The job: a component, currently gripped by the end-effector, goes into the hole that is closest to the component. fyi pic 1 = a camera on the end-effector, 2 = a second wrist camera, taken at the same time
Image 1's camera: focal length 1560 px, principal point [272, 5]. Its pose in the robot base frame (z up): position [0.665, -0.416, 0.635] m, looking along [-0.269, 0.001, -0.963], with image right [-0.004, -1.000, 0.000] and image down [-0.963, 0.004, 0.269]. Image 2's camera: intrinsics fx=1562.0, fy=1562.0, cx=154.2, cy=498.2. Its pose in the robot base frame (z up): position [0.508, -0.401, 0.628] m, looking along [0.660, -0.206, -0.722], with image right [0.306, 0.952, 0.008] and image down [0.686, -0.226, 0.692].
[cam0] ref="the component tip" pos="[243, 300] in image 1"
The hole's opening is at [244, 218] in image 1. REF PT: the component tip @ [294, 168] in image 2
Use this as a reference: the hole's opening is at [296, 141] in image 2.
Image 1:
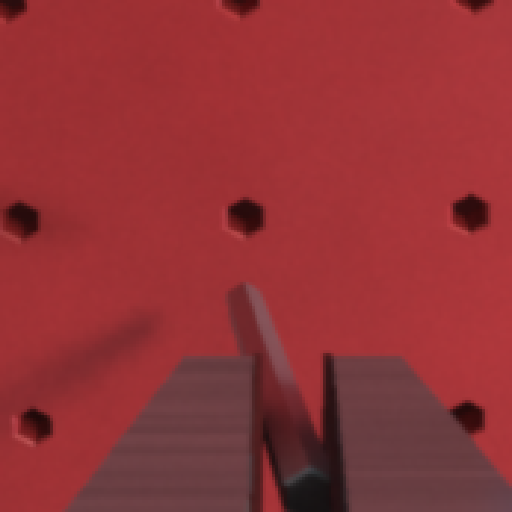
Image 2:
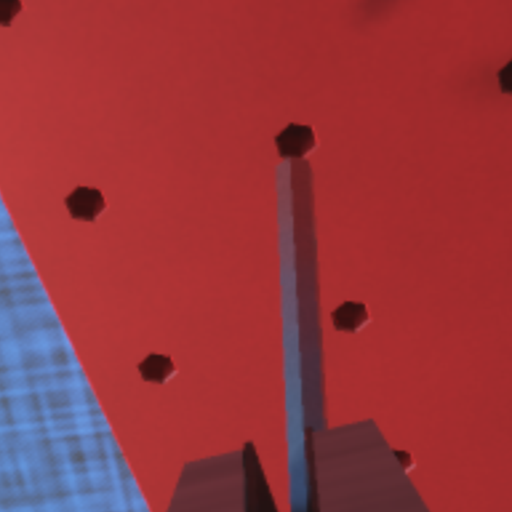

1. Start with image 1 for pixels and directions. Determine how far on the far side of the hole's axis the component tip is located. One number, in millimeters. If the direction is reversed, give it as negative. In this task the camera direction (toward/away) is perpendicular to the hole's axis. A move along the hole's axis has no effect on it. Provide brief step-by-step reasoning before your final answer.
Image 1: tip at [243, 300], hole at [244, 218]
Image 2: tip at [294, 168], hole at [296, 141]
Let g be the gap along the axis, d the offset away from image 1's camera, and s the offset to the right in image 1
s ≈ 0.3 mm
In image 1 it looks 8.3 mm out along the axis: 0.4 g + 0.92 d = 8.3
In image 2 it looks 2.5 mm out along the axis: 0.52 g - 0.85 d + 0.07 s = 2.5
Solving: g = 11.4 mm, d = 4.1 mm
Final answer: 4.1
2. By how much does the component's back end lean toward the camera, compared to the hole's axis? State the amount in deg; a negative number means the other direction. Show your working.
If it were straight, the component would be seen about 26° from end-on
It's seen about 13° from end-on
Its back end leans 26 - 13 = 13° toward the camera, so its tip points away from the camera
Final answer: 13
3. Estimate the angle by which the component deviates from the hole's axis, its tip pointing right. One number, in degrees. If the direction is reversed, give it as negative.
-5
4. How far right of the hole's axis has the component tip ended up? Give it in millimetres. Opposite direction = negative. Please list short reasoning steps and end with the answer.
Tip at [243, 300], hole at [244, 218]
Gap along the axis ≈ 11.5 mm
Pushed straight in, it lands at [245, 253]
Its miss has a component of 2.9 px right
Scale that way ≈ 9.26 px/mm
Offset = 2.9 / 9.26 = 0.3 mm
Final answer: 0.3
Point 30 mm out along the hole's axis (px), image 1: [238, 352]
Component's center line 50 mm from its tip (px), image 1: [296, 459]
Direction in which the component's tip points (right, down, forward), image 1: [-0.09, -0.03, 1.00]
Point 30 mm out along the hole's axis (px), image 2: [320, 309]
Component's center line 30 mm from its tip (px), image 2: [306, 412]
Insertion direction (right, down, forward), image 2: [-0.01, -0.69, 0.72]
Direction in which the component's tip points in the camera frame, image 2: [0.01, -0.85, 0.52]
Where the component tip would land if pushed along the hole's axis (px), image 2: [286, 110]
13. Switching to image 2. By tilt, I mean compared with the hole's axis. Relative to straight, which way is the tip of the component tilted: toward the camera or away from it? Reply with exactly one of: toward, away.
toward
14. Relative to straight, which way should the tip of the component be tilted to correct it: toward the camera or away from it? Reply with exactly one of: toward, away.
away
